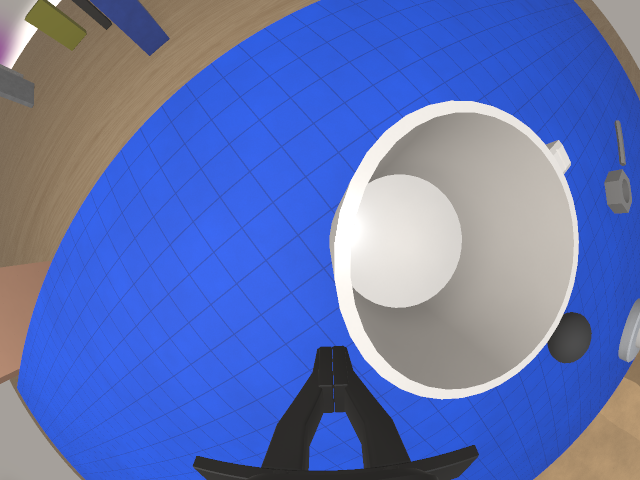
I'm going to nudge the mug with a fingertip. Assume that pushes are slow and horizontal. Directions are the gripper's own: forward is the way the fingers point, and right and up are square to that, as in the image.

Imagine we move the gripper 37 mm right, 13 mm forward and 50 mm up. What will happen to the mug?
It slides along with almost no turn.

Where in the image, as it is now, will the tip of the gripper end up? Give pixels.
[397, 269]

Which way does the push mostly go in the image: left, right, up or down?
up

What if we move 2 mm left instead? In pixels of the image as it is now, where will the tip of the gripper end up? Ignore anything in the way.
[328, 361]

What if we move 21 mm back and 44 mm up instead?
[330, 320]
